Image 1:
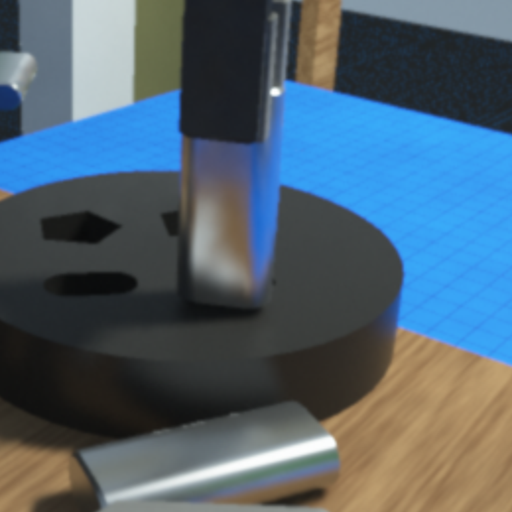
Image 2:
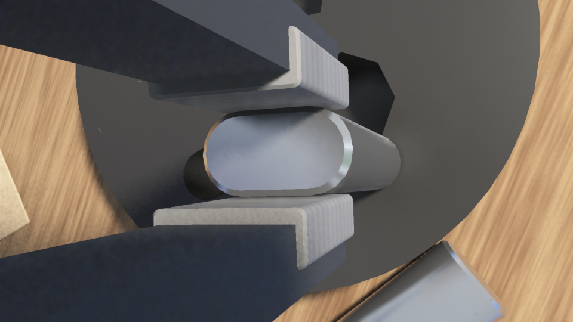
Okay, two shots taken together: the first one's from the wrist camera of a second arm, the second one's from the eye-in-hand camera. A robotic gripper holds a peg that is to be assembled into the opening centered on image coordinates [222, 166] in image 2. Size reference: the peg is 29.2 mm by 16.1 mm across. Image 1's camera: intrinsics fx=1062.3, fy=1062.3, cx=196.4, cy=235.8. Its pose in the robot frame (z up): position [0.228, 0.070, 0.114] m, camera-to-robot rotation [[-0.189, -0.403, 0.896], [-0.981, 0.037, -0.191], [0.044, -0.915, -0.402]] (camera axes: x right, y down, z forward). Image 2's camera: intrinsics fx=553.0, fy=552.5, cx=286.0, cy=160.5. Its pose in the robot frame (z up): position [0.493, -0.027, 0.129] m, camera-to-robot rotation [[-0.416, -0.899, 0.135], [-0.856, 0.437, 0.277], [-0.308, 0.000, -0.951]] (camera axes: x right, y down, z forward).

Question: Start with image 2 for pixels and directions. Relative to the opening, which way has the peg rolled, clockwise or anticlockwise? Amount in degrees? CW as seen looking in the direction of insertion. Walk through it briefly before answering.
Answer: Across its tip, its midline runs from (350, 139) to (351, 186)
Matched to the opening, that would run from (341, 142) to (361, 184)
So it's rolled about 24° clockwise
Answer: clockwise, 24°
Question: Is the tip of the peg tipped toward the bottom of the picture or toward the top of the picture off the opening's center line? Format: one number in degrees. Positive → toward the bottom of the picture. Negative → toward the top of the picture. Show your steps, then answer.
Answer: Tip at (351, 163)
50 mm back along its center line: (299, 155)
If it were straight, that would be at (303, 164)
The difference has a component of 8.4 px toward the top of the picture
At about 4.78 px/mm, that's 8.4 / 4.78 = 1.8 mm
Its back end leans asin(1.8 / 50) = 2° that way, so its tip points toward the bottom of the picture
Answer: 2
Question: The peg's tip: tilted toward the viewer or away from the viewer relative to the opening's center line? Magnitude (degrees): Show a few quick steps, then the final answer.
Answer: If it were straight, the peg would be seen about 11° from end-on
It's seen about 13° from end-on
Its back end leans 13 - 11 = 2° away from the viewer, so its tip points toward the viewer
Answer: toward, 2°
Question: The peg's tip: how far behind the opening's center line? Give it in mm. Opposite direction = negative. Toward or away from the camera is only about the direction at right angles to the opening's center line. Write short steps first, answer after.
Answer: Image 2: tip at (351, 163), opening at (222, 166)
Image 1: tip at (223, 297), opening at (90, 283)
Let g be the gap along the axis, d the offset away from image 2's camera, and s the offset downward in image 2
s ≈ -0.1 mm
In image 2 it looks -37.6 mm out along the axis: 0.41 g + 0.91 d = -37.6
In image 1 it looks -4.2 mm out along the axis: 0.9 g + 0.14 d - 0.42 s = -4.2
Solving: g = 1.8 mm, d = -42.1 mm
Answer: -42.1
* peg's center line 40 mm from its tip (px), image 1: (229, 171)
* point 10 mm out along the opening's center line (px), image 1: (91, 254)
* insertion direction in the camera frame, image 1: [-0.04, 0.91, 0.40]
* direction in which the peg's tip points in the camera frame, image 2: [0.33, 0.03, 0.94]
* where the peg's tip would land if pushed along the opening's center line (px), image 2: (352, 163)
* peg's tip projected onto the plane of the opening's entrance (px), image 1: (223, 303)
